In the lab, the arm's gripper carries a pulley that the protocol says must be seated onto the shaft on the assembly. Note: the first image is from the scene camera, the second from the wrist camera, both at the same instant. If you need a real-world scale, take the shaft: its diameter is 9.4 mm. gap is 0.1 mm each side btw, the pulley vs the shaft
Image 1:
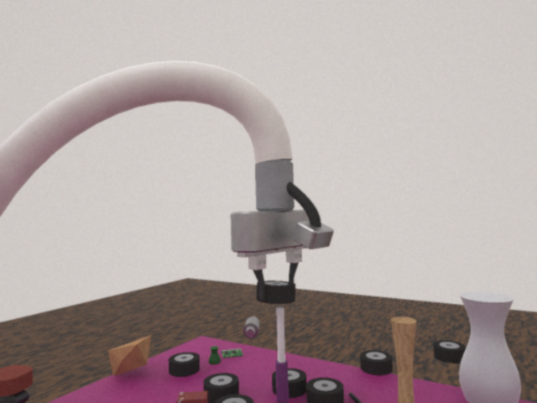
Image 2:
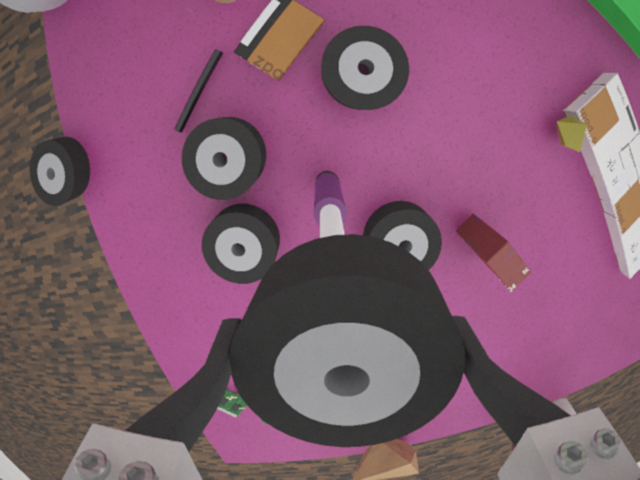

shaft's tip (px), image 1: [280, 307]
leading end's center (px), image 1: [275, 300]
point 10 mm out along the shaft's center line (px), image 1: [279, 299]
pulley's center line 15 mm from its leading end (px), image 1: [276, 288]
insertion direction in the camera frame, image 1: [0.03, 1.00, -0.02]
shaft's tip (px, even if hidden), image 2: [337, 290]
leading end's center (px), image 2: [347, 323]
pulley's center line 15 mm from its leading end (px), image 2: [347, 361]
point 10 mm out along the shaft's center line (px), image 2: [339, 310]
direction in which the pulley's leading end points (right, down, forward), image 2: [0.08, -0.36, 0.93]
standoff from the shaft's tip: 8.8 mm
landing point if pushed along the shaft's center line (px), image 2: [345, 305]
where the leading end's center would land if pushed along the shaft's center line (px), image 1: [275, 307]
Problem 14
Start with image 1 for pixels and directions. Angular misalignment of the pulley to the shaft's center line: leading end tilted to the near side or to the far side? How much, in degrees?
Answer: 3° to the near side
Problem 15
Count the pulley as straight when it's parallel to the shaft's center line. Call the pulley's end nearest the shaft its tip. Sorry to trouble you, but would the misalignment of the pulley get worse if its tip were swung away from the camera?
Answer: No
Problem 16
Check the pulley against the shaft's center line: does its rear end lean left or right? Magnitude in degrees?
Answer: 4° right
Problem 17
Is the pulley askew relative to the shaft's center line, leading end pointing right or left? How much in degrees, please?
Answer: 4° left
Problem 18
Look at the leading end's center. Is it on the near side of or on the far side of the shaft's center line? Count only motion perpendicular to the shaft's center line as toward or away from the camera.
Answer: far side
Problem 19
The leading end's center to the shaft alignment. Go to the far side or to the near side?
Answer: near side
